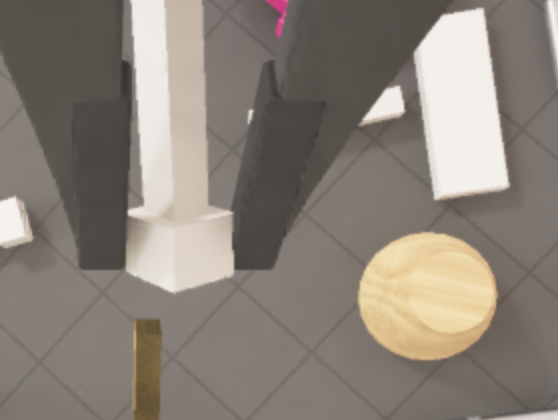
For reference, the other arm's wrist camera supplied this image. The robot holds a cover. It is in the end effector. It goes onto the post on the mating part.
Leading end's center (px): (178, 273)
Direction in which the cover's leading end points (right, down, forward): [0.08, 0.92, 0.38]
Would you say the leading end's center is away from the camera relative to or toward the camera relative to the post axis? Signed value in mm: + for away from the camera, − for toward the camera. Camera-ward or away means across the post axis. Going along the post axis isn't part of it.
4
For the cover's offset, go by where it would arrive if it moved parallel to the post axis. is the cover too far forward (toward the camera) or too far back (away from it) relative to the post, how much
too far back, 4 mm
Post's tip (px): (147, 326)
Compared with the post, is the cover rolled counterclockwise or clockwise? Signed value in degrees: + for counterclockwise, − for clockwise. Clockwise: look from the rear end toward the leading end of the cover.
31
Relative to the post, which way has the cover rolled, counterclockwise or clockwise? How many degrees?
31 degrees counterclockwise
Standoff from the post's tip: 8 mm
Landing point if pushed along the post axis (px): (177, 318)
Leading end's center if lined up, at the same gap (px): (148, 280)
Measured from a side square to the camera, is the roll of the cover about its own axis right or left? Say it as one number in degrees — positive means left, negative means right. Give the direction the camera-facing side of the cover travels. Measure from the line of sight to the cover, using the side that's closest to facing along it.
-35
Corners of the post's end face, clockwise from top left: (134, 319), (159, 319), (161, 333), (135, 333)
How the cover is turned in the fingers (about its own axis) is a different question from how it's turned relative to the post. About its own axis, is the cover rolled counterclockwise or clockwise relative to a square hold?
Counterclockwise
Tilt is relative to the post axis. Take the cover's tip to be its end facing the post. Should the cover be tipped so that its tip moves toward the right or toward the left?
Its tip should move toward the left.
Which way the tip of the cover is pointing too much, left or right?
It points too much to the right.
